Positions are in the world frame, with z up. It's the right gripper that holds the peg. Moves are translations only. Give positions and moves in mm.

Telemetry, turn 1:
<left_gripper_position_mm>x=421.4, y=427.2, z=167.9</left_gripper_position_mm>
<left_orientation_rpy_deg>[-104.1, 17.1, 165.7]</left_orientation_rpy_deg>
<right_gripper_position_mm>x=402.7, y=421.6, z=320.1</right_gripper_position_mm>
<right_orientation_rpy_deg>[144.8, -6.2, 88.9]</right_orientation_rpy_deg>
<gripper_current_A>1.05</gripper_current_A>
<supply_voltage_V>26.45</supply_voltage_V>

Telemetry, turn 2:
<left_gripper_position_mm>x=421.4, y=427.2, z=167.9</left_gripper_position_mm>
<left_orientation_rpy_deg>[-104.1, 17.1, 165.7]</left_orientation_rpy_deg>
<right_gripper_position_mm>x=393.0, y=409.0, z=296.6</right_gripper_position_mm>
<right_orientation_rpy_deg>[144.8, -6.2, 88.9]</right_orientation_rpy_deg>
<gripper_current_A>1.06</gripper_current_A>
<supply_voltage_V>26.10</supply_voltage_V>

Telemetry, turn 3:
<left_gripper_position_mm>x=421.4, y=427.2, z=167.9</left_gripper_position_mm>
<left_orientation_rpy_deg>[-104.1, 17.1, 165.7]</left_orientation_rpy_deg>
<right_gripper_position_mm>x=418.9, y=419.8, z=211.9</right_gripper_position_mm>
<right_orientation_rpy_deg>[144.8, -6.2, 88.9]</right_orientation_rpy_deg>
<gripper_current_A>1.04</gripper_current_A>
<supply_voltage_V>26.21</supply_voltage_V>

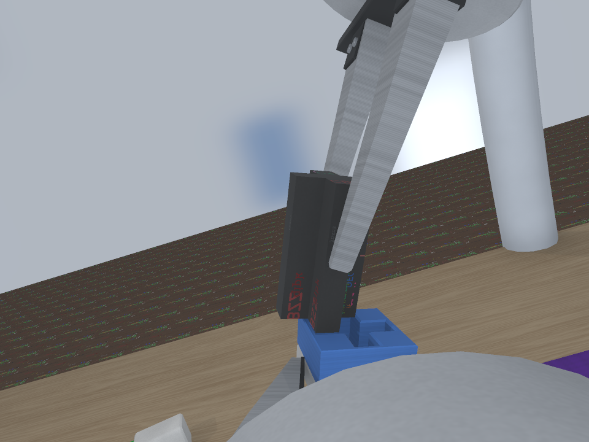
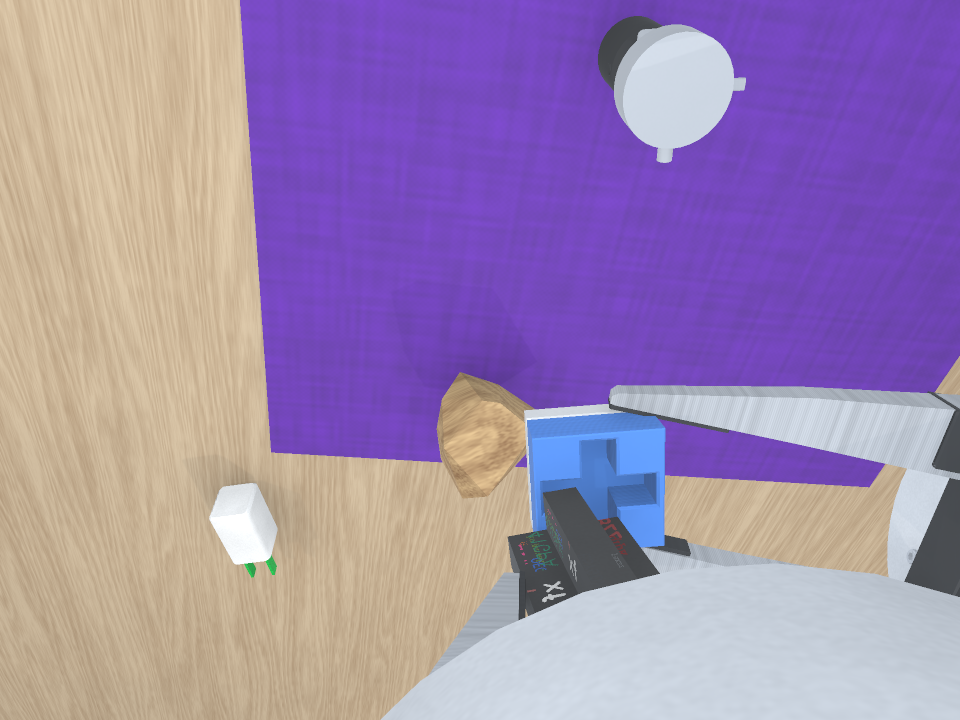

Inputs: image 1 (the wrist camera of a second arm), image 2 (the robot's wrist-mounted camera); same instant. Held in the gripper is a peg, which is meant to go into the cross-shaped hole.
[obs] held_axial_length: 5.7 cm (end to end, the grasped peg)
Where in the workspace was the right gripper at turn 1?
x=402.7, y=421.6, z=320.1

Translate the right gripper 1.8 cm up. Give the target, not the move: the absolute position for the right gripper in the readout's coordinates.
x=418.9, y=419.8, z=229.9

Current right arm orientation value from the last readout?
[144.8, -6.2, 88.9]
